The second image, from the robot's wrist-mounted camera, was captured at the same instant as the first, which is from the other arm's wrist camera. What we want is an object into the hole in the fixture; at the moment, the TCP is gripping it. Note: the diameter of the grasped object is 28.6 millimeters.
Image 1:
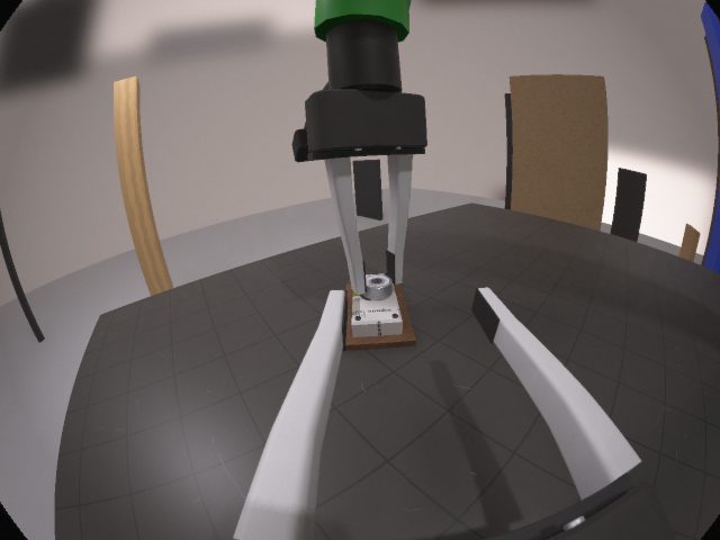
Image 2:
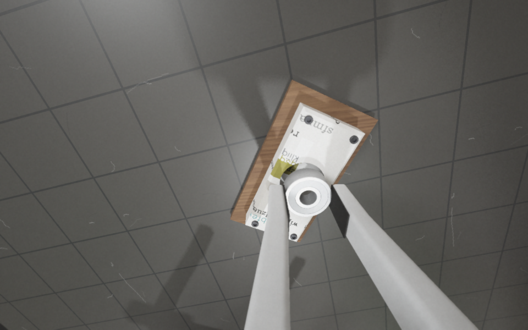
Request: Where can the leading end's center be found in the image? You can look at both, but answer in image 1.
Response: (377,292)

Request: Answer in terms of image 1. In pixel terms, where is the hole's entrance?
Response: (374,293)

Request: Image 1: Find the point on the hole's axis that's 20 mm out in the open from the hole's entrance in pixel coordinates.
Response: (373,274)

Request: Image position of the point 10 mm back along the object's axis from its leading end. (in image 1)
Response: (376,282)

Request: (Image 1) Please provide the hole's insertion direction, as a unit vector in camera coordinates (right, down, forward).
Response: [0.06, 0.92, 0.40]

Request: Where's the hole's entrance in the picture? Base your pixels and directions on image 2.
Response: (302,183)

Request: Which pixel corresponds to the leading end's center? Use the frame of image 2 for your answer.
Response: (304,187)

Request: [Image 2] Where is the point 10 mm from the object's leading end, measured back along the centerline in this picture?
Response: (307,196)

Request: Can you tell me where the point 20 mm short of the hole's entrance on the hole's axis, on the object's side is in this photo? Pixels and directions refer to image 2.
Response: (307,200)

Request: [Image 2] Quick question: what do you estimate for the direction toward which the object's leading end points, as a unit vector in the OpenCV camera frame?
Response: [-0.01, -0.42, 0.91]

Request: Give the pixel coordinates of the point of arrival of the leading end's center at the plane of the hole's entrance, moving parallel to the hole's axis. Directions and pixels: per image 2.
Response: (304,186)

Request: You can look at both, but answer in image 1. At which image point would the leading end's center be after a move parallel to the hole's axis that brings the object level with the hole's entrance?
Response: (377,293)

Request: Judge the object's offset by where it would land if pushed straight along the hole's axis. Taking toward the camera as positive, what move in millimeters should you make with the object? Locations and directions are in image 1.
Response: -2 mm

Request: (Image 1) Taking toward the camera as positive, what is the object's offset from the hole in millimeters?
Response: 2 mm

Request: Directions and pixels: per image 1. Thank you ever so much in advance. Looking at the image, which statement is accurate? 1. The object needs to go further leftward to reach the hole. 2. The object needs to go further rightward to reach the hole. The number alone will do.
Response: 1

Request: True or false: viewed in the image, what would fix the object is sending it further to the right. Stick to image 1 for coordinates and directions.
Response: False

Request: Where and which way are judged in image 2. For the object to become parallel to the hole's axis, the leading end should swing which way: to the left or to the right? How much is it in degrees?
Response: 0 degrees
